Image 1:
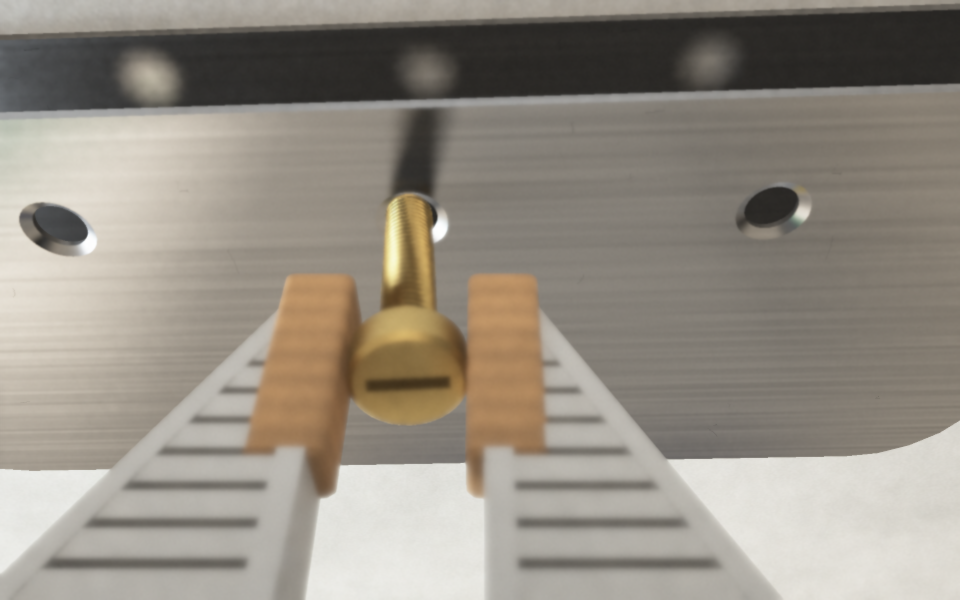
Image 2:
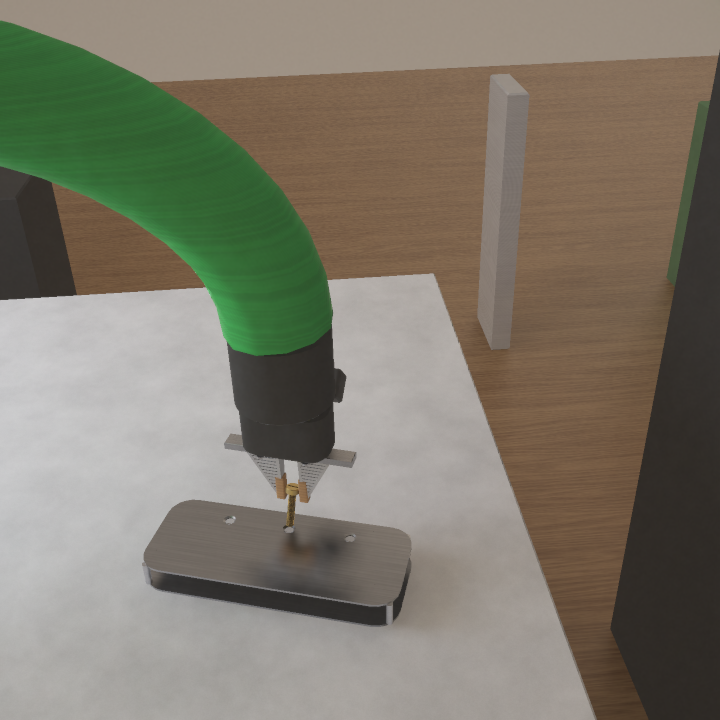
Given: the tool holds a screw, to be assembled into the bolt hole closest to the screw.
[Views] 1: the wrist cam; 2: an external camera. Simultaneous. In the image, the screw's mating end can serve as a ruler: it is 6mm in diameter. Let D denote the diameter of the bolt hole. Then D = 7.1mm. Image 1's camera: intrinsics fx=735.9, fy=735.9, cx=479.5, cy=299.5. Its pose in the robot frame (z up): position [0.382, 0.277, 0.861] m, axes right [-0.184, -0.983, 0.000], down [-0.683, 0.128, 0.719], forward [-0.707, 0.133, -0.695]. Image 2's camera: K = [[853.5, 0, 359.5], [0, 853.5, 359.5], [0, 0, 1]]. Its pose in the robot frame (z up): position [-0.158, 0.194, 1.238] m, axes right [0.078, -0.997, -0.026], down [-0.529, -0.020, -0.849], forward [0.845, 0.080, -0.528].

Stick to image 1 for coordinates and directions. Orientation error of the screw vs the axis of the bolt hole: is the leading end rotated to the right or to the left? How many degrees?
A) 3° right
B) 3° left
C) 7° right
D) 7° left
B
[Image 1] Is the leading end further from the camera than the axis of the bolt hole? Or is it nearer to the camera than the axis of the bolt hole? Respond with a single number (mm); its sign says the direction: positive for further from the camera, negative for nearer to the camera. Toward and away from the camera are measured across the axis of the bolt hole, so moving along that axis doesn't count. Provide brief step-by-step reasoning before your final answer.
Image 1: leading end at (409, 213), bolt hole at (411, 221)
Image 2: leading end at (289, 524), bolt hole at (288, 528)
Let g be the gap along the axis, d the offset away from image 1's camera, and s the offset to the right in image 1
s ≈ -0.4 mm
In image 1 it looks -1.0 mm out along the axis: 0.65 g + 0.76 d = -1.0
In image 2 it looks 2.8 mm out along the axis: 0.73 g - 0.58 d - 0.35 s = 2.8
Solving: g = 1.5 mm, d = -2.6 mm
Answer: -2.6
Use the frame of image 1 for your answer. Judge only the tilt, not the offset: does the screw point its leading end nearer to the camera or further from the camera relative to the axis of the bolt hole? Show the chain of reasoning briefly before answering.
If it were straight, the screw would be seen about 40° from end-on
It's seen about 28° from end-on
Its rear end leans 40 - 28 = 12° nearer to the camera, so its leading end points further from the camera
Answer: further
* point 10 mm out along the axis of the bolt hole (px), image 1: (406, 273)
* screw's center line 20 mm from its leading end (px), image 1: (408, 299)
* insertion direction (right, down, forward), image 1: [0.00, -0.72, 0.69]
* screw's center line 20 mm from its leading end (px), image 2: (291, 502)
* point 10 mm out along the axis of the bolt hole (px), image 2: (288, 518)
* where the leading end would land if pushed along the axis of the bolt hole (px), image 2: (290, 526)
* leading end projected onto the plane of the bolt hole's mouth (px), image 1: (410, 205)
